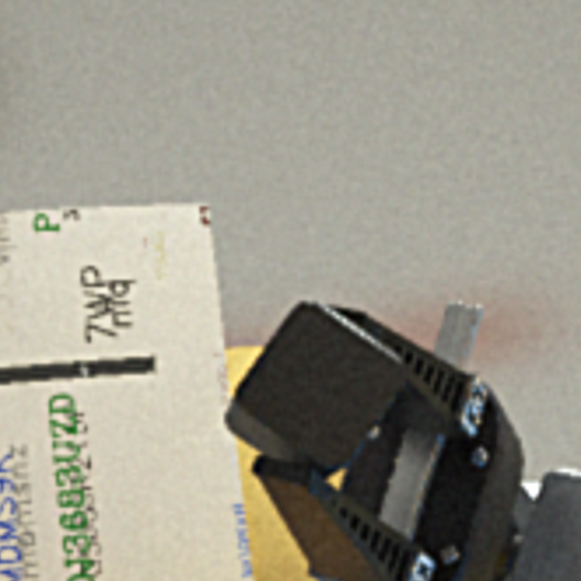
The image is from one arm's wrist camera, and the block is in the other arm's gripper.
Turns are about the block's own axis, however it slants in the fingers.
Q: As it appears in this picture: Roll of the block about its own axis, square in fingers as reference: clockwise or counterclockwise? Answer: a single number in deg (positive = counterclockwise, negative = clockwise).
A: -15.7
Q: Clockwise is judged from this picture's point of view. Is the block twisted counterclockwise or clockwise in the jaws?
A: Clockwise
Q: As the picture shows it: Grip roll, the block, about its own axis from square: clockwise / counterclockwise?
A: Clockwise
